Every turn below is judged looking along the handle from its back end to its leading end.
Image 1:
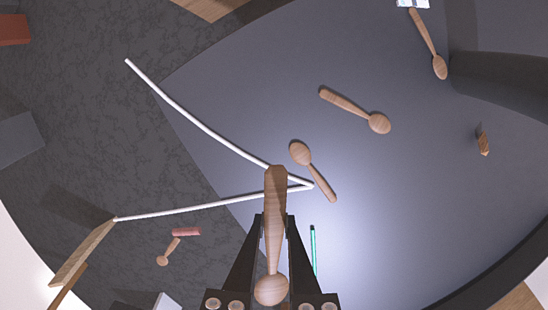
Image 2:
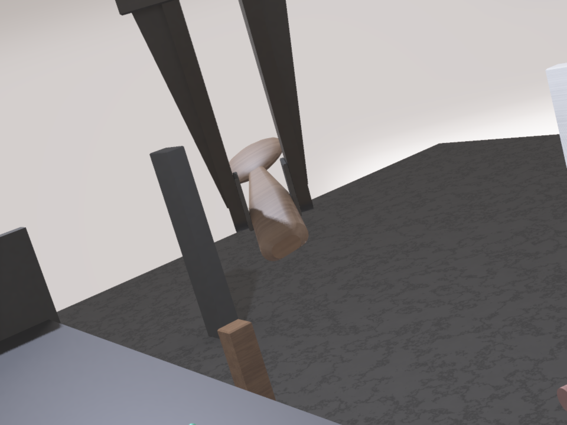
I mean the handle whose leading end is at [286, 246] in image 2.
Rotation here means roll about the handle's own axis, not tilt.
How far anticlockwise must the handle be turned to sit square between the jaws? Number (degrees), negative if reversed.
16
